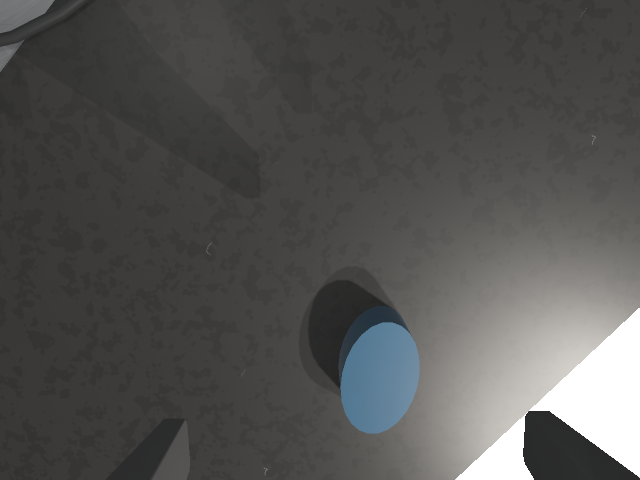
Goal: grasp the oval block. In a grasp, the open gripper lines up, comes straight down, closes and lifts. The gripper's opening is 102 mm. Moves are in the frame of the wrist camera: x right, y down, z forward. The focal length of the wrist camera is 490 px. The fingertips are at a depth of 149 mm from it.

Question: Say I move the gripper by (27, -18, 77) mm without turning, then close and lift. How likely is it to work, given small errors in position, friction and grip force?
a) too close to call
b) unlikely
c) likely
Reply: b

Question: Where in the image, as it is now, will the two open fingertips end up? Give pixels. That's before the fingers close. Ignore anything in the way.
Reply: (292, 335) and (514, 330)

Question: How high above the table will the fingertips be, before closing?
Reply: 29 mm

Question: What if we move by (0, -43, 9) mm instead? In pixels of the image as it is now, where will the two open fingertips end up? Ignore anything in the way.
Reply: (196, 296) and (511, 289)

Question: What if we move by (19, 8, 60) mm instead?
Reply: (271, 402) and (511, 397)
